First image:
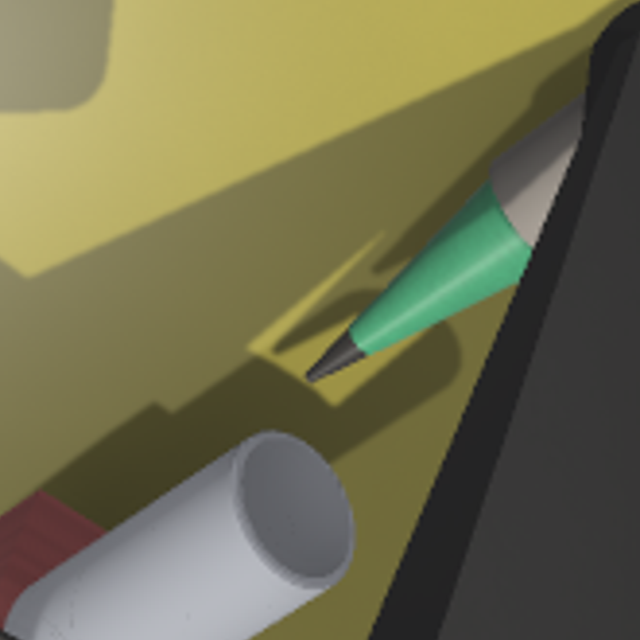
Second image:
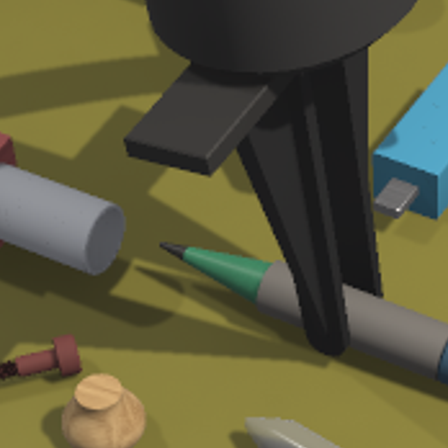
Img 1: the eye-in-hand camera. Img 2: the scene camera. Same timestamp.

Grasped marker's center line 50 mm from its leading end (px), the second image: [315, 303]
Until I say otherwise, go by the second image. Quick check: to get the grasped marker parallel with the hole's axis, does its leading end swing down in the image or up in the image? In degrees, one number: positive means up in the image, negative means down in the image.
0
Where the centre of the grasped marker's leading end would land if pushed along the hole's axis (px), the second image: [128, 232]
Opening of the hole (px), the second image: [105, 240]
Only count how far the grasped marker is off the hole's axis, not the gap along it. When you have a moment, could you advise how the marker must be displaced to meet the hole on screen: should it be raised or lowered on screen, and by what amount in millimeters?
Lowered, 4 mm
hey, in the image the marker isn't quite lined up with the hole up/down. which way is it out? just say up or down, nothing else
up
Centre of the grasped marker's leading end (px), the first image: [309, 377]
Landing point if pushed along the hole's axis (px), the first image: [243, 423]
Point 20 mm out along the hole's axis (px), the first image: [421, 425]
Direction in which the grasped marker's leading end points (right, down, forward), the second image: [-0.86, -0.38, 0.33]
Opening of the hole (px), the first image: [297, 506]
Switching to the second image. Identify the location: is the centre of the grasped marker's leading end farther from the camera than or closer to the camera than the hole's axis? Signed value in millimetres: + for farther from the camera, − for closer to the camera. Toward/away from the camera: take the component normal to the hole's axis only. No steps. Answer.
+12
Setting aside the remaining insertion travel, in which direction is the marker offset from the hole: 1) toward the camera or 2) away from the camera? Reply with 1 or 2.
2
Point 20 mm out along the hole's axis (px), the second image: [165, 262]
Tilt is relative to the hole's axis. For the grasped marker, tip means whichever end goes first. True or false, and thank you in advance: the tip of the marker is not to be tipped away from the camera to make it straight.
False
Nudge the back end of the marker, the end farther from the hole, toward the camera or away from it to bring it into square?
Toward the camera
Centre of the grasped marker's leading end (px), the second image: [160, 244]
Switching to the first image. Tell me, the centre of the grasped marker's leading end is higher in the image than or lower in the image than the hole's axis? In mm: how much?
Higher, 12 mm
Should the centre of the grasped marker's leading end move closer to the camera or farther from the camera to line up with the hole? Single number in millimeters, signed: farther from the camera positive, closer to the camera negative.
+1
